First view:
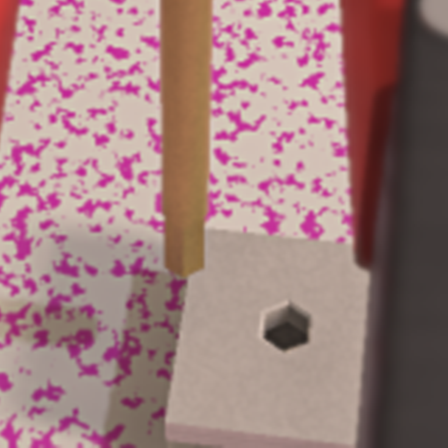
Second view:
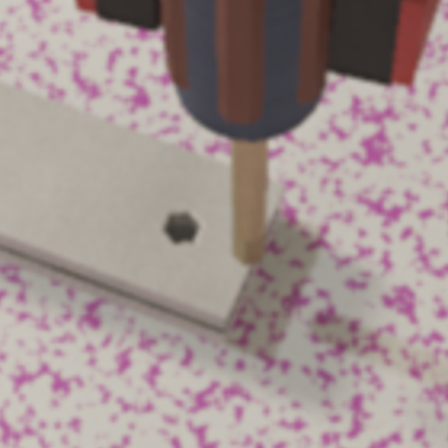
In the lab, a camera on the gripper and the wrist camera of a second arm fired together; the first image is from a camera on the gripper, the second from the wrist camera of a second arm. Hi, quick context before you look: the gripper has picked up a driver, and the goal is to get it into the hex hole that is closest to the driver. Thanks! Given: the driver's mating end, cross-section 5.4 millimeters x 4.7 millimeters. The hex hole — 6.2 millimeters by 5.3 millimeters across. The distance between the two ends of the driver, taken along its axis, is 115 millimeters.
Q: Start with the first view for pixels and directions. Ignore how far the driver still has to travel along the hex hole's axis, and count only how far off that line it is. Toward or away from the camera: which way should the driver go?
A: Toward the camera
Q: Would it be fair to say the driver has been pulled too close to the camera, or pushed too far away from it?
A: pushed
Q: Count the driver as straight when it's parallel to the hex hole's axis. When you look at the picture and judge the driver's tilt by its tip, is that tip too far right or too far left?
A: The tip is too far left.
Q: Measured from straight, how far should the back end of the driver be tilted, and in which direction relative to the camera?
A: 2°, toward the camera
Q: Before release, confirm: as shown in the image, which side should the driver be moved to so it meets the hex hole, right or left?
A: Right
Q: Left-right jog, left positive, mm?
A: -12 mm
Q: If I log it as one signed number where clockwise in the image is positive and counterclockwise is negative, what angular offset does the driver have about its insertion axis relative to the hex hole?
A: -7°
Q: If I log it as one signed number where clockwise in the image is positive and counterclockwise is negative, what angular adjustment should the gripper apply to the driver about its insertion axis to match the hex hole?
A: 7°
